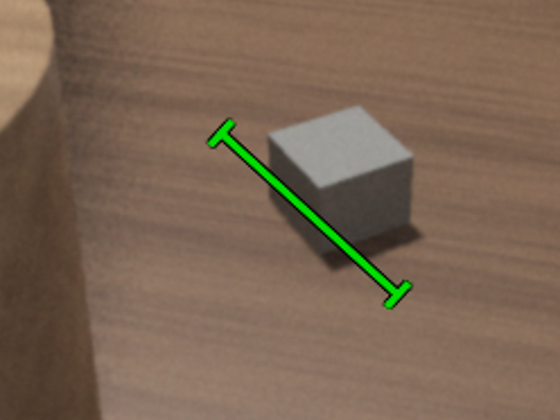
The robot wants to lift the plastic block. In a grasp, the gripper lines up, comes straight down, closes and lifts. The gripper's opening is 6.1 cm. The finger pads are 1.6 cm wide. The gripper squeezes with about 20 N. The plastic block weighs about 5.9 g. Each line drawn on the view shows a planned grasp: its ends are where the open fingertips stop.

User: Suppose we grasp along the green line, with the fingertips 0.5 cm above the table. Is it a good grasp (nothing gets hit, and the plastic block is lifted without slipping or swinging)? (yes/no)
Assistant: yes
